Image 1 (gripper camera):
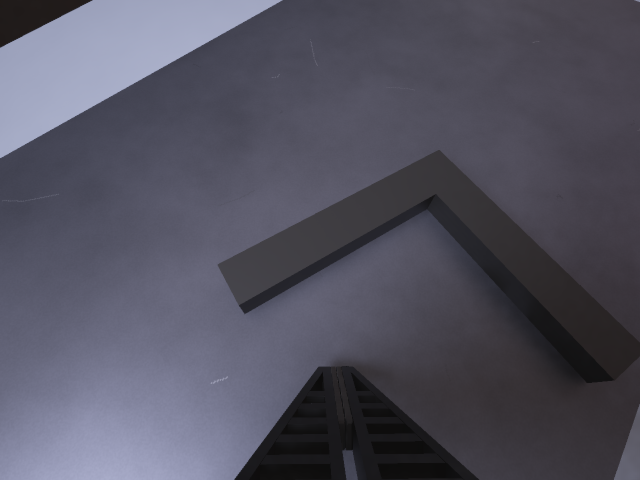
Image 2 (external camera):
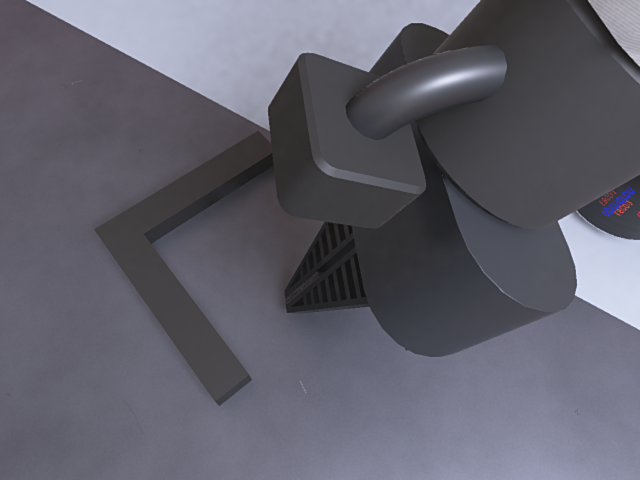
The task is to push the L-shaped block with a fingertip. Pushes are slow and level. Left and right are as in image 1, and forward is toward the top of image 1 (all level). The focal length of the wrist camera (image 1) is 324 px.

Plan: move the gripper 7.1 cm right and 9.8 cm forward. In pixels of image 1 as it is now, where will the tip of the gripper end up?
[462, 180]

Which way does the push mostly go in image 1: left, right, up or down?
up

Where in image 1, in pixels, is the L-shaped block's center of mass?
[423, 243]

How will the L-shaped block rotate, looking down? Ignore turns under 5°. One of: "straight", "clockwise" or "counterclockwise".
straight
